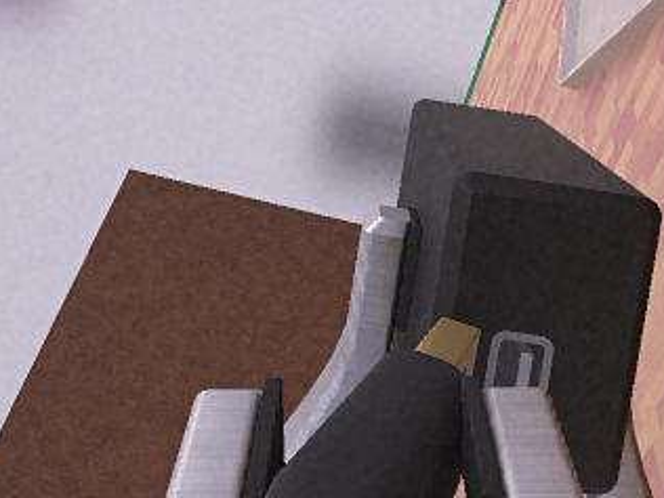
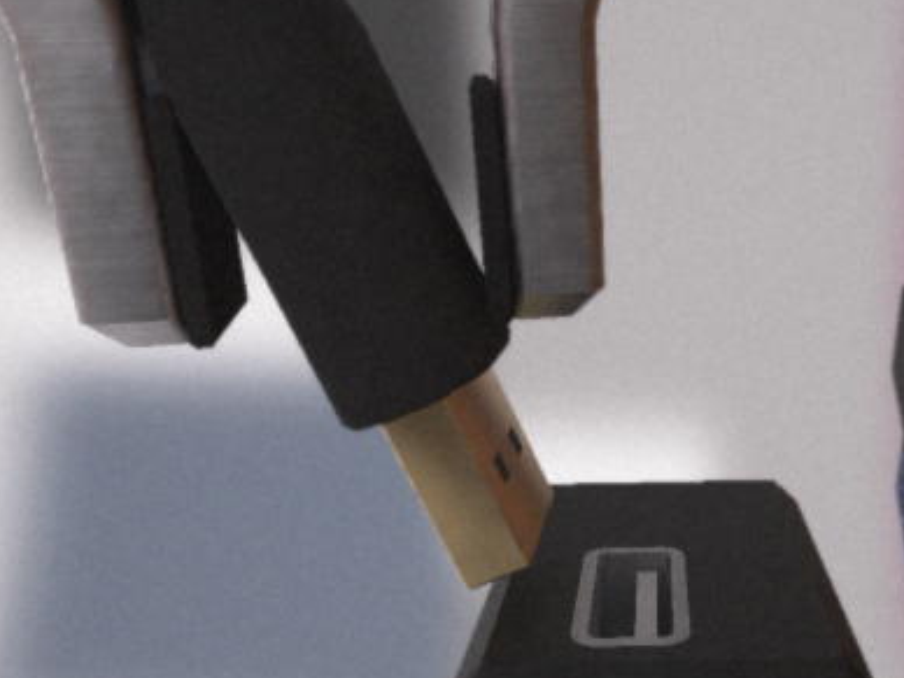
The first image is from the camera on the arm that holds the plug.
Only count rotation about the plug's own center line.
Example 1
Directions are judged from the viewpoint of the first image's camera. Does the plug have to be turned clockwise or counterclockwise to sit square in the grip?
counterclockwise
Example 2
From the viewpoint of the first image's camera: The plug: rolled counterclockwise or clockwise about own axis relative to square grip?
clockwise
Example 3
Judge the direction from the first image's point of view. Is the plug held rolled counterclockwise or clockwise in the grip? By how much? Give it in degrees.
clockwise, 12°
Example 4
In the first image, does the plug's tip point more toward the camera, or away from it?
away
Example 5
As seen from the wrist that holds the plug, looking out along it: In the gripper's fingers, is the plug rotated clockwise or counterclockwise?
clockwise
